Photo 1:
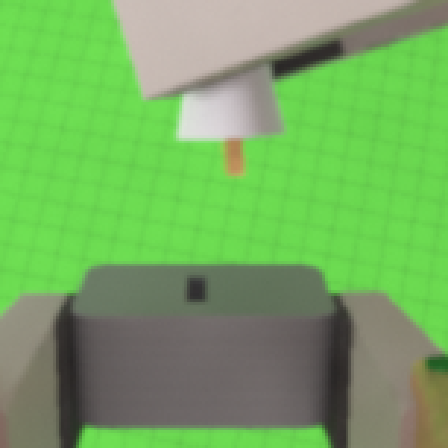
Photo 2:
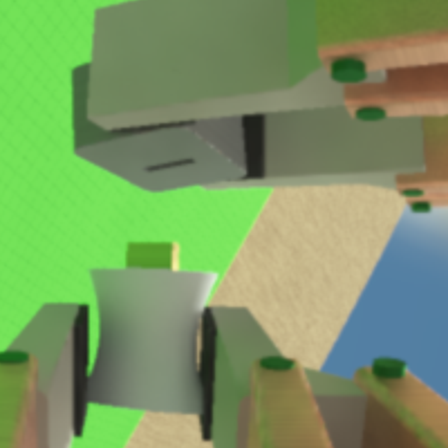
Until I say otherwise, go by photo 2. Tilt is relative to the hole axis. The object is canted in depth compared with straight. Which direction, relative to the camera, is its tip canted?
Toward the camera
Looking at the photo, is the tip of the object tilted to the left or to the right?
To the right.
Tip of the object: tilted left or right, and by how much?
Right by 7°
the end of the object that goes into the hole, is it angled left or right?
right
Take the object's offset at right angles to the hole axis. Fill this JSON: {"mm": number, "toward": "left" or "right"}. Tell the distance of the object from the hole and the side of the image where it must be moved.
{"mm": 3.8, "toward": "right"}
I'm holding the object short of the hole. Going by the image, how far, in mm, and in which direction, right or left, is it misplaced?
3.8 mm, left
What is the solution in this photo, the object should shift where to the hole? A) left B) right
B
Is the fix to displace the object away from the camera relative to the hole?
Yes
